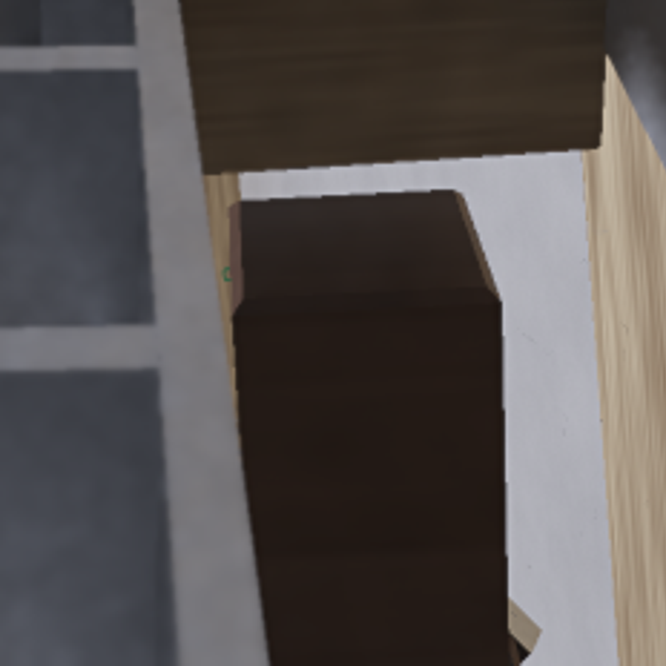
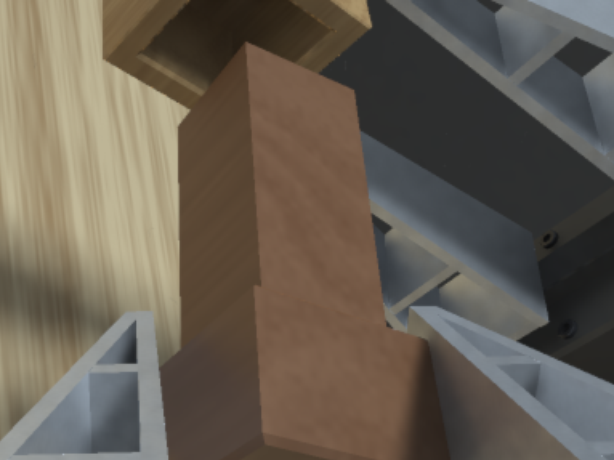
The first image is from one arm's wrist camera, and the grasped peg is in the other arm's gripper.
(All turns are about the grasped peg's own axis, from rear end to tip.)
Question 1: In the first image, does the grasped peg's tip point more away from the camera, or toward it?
toward

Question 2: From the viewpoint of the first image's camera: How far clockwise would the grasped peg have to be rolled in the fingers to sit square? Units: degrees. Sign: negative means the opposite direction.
28
